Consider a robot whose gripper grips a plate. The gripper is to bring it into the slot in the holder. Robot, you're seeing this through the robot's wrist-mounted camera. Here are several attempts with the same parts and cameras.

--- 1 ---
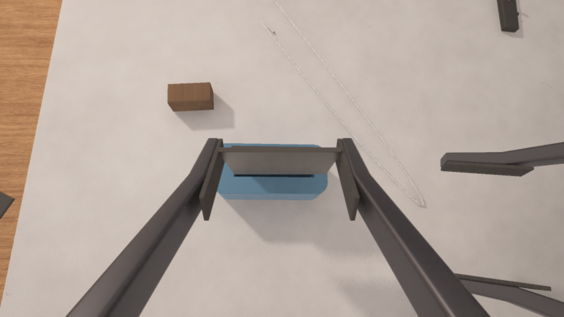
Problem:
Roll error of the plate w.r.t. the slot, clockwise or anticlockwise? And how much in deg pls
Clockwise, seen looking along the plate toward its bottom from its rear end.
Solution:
0°
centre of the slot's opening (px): (274, 174)
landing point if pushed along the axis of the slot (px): (278, 182)

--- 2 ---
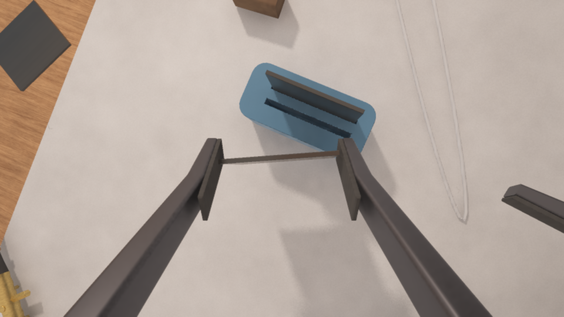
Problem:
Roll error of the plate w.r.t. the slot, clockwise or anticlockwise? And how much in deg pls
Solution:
28° anticlockwise
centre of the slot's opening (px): (307, 118)
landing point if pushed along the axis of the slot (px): (287, 159)

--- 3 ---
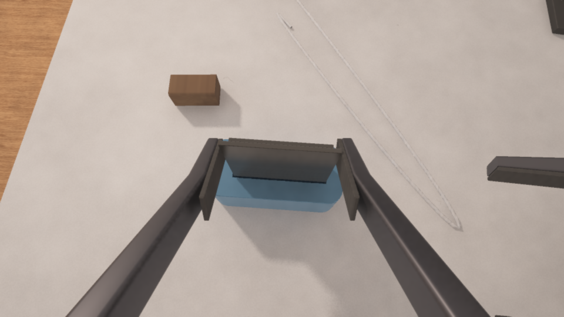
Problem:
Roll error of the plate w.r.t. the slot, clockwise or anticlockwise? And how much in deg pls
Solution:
0°
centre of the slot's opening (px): (279, 177)
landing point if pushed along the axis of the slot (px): (280, 177)

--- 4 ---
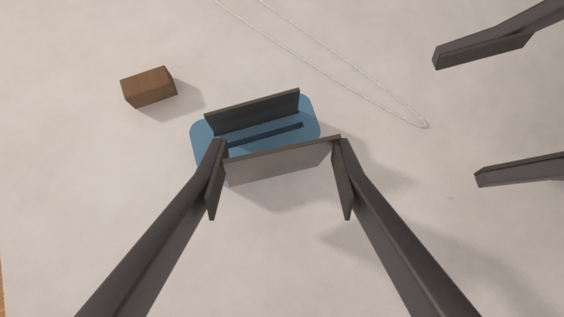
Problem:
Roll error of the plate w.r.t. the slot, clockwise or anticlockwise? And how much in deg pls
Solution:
2° clockwise
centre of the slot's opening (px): (261, 136)
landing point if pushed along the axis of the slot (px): (274, 176)

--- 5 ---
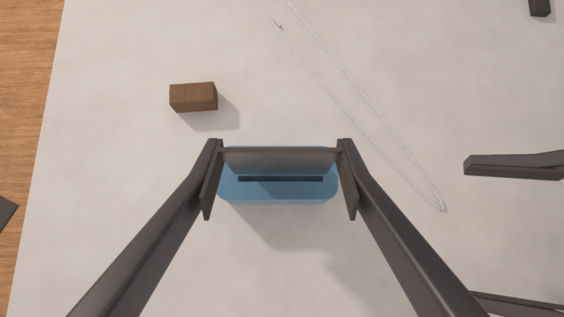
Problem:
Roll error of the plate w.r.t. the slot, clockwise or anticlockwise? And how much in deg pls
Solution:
0°
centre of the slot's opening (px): (280, 178)
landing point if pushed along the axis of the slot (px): (280, 178)

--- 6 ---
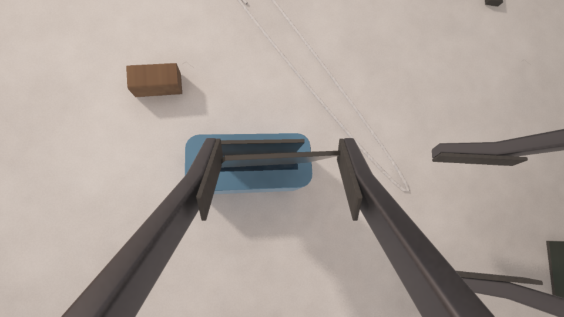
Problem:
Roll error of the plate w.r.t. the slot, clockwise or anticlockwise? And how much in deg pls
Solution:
2° anticlockwise
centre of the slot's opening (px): (254, 167)
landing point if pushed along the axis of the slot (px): (261, 167)

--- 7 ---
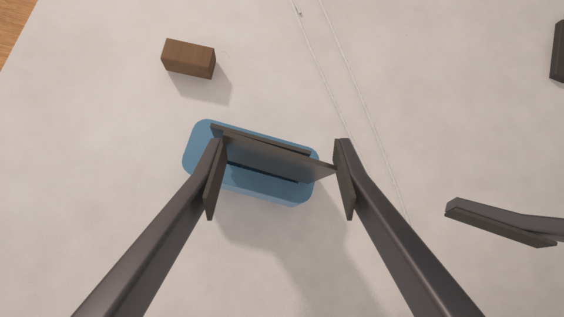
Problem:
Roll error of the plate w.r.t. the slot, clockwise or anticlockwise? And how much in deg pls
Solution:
0°
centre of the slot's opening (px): (254, 168)
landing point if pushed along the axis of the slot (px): (265, 170)

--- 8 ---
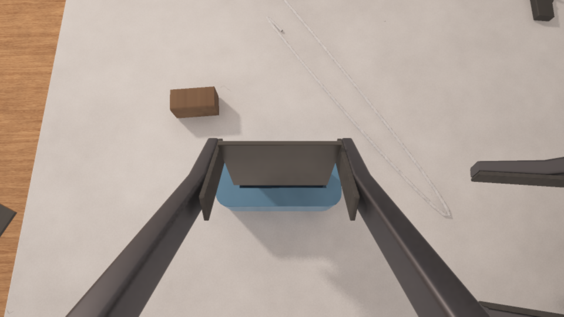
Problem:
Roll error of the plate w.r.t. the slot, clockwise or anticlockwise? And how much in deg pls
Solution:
0°
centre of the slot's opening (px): (283, 184)
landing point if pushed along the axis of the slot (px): (280, 188)
